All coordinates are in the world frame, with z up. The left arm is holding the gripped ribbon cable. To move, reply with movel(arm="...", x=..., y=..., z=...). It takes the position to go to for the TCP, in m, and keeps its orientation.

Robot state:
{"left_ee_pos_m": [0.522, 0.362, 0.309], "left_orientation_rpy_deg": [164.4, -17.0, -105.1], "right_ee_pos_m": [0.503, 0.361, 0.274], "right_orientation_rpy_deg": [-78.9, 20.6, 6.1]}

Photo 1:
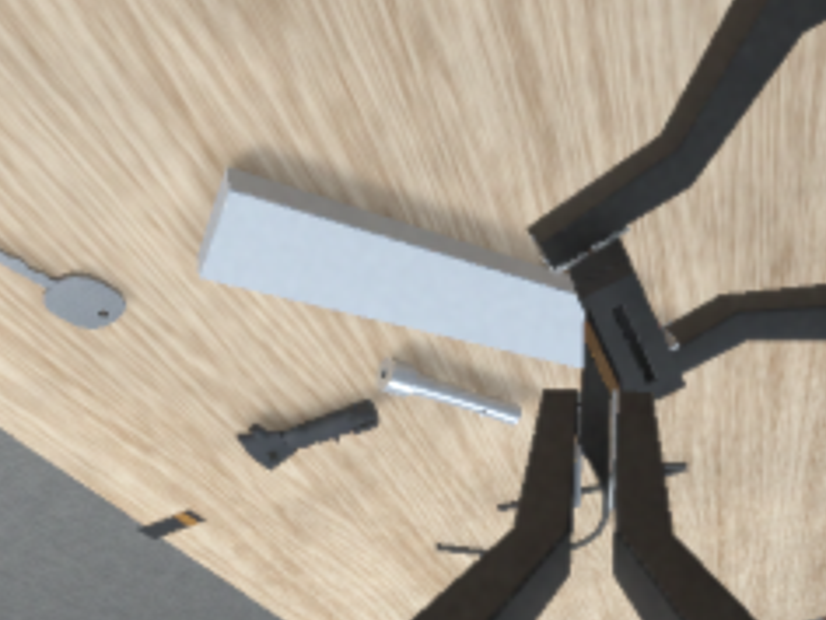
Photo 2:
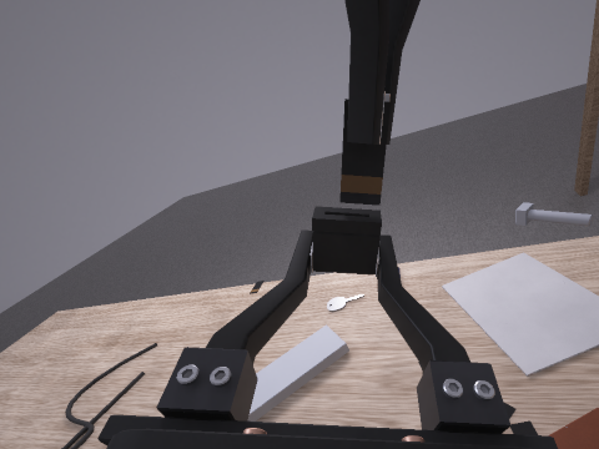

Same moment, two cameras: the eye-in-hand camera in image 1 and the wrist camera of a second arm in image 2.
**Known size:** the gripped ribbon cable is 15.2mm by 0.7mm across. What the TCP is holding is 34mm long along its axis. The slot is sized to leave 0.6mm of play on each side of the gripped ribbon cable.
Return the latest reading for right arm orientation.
[-78.9, 20.6, 6.1]
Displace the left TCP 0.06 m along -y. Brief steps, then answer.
Now at [0.522, 0.362, 0.309]
Move by [0.000, -0.060, 0.000]
x: 0.522 + 0.000 = 0.522
y: 0.362 - 0.060 = 0.302
z: 0.309 + 0.000 = 0.309
=> movel(arm="left", x=0.522, y=0.302, z=0.309)
